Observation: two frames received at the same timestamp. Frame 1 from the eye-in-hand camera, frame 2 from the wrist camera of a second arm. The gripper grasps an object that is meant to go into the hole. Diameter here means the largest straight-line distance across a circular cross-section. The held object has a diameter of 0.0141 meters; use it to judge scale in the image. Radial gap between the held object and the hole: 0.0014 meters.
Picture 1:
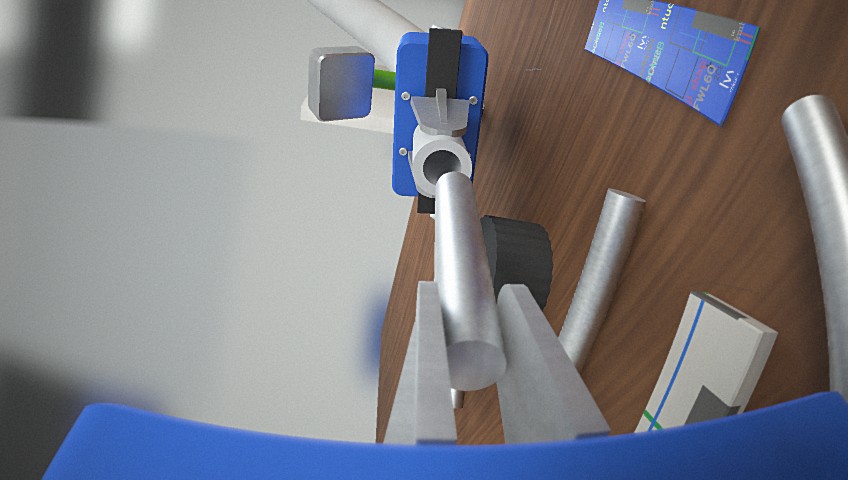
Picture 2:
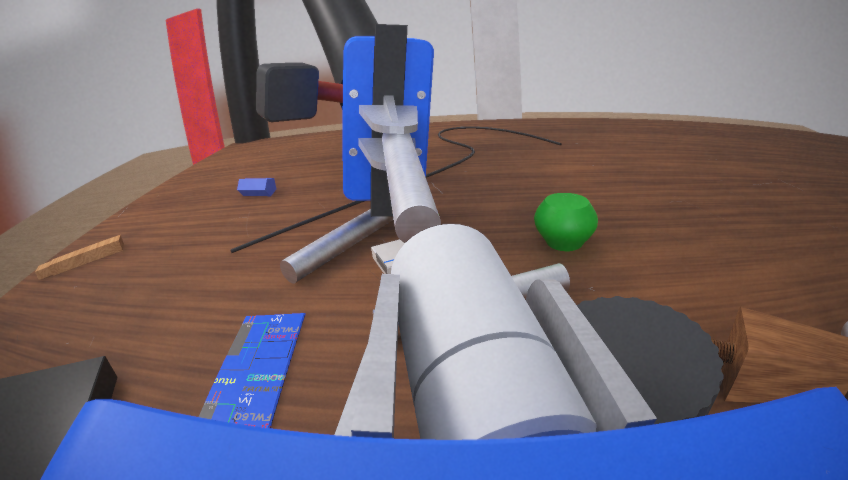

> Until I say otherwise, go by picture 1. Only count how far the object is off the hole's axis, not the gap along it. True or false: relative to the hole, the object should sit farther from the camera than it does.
True
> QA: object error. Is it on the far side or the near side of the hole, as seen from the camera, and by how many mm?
Near side, 1.0 mm
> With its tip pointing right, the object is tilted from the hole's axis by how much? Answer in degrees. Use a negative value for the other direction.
2.9
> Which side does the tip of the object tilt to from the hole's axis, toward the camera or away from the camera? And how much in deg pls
toward, 0.8°
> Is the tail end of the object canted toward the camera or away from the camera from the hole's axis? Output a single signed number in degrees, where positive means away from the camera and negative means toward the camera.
0.8
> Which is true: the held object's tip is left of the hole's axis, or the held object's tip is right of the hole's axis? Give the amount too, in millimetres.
right, 3.0 mm
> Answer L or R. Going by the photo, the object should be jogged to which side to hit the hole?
L
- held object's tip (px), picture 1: (454, 189)
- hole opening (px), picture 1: (442, 168)
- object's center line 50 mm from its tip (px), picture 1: (461, 260)
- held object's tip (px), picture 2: (418, 226)
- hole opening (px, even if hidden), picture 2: (445, 273)
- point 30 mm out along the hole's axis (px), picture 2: (424, 218)
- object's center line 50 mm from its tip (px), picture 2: (403, 166)
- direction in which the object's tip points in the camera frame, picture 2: [0.13, 0.51, -0.85]
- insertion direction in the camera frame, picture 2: [0.16, 0.48, -0.86]
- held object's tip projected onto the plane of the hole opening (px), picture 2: (437, 282)
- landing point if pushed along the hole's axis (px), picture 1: (448, 165)
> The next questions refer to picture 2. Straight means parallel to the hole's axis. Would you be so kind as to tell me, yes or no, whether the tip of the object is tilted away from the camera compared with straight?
Yes
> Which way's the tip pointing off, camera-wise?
Away from the camera.
